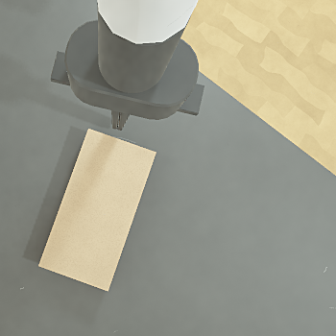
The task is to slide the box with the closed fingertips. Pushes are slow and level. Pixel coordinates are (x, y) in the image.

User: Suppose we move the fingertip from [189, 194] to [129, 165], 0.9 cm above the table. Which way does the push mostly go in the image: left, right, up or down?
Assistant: left

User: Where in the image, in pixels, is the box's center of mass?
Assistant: [98, 208]

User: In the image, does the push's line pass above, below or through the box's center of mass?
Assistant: Above it

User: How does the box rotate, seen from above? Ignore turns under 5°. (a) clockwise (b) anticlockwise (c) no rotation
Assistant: b
